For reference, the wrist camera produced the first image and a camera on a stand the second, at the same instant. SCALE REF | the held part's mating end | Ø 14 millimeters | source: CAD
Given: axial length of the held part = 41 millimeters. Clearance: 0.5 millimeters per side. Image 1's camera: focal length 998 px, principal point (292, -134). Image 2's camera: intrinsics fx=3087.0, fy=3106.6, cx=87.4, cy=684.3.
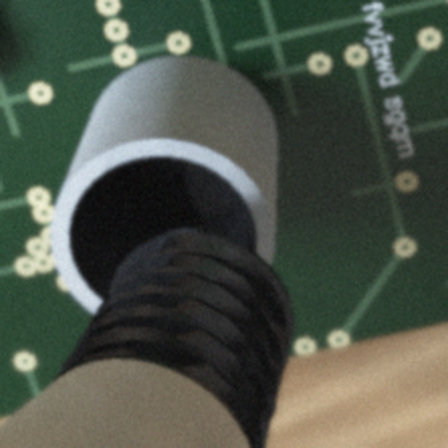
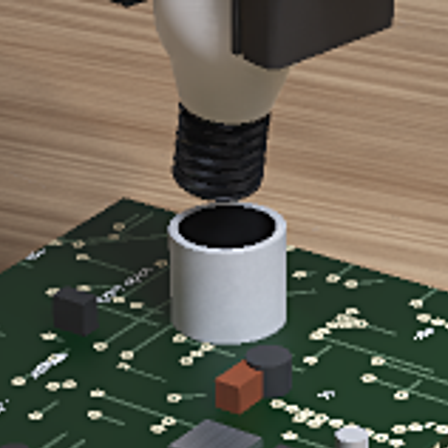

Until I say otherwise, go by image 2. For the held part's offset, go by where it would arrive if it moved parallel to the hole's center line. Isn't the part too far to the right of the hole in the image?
No
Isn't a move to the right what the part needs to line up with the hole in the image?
Yes
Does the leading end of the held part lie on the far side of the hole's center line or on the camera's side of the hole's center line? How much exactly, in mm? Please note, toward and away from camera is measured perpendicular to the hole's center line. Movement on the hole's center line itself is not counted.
Far side, 3.8 mm
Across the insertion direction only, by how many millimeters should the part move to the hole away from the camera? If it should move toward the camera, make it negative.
-3.8 mm
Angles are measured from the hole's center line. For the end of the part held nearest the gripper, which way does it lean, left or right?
right
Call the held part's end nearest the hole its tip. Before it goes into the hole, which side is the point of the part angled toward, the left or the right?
It's angled toward the left.
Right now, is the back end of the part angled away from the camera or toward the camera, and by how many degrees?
Toward the camera, 9 degrees
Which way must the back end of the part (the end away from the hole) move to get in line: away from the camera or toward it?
Away from the camera
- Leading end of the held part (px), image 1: (204, 308)
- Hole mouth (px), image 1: (162, 240)
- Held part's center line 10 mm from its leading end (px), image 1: (161, 411)
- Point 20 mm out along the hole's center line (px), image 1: (120, 445)
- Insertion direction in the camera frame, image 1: [0.00, -0.24, 0.97]
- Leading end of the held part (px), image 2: (217, 178)
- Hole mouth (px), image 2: (227, 226)
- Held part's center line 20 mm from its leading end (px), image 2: (230, 61)
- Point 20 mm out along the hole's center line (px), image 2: (225, 101)
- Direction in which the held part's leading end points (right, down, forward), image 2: [-0.07, 0.73, 0.68]
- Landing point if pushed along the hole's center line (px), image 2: (217, 216)
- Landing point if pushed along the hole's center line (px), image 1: (211, 256)
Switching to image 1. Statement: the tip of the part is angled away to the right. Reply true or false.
true
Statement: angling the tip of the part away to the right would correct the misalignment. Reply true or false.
false
